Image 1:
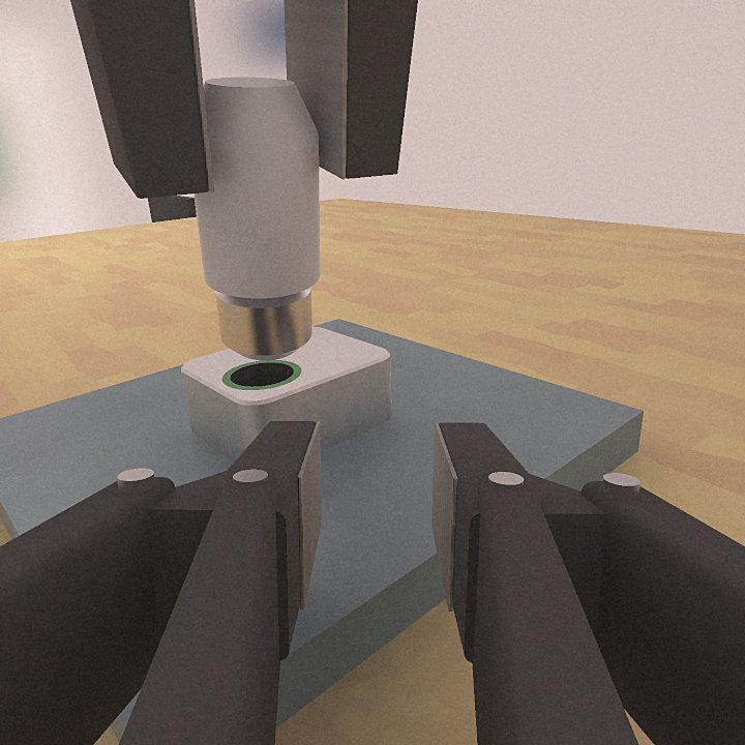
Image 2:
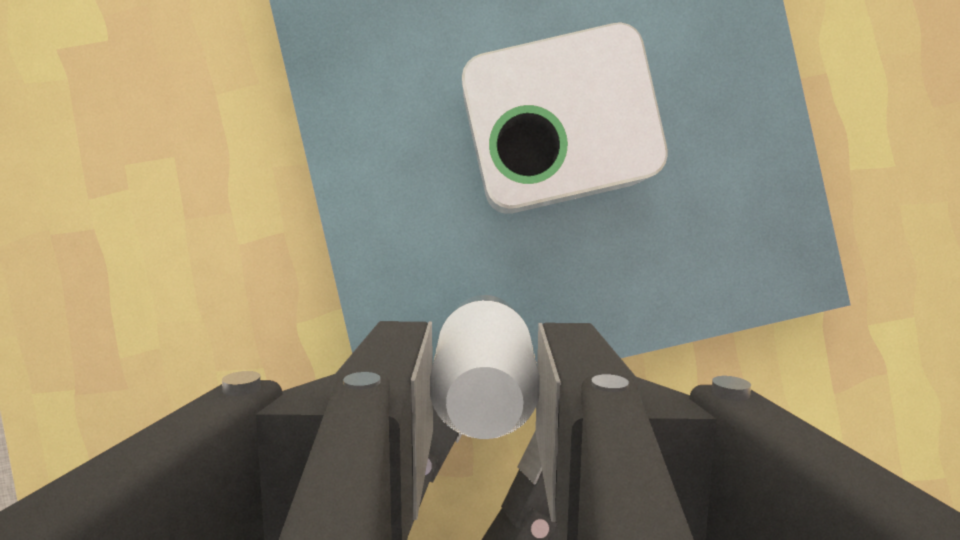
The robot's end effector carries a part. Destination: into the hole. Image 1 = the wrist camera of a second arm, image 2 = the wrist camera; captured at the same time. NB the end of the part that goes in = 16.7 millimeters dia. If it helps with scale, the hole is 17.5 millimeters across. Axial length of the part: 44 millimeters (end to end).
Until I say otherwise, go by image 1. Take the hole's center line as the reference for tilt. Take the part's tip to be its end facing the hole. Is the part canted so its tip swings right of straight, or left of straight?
Left
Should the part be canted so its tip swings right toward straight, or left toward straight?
Right
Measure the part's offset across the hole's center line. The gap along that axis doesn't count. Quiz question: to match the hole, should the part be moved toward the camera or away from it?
Away from it
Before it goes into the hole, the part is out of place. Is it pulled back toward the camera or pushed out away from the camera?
Pulled back
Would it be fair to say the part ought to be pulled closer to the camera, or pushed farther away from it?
pushed
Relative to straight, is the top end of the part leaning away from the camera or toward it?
It leans 10 degrees toward the camera.
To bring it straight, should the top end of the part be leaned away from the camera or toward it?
Lean it 10 degrees away from the camera.
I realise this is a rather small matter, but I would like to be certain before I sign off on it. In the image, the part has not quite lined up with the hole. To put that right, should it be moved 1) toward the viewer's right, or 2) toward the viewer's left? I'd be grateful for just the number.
2
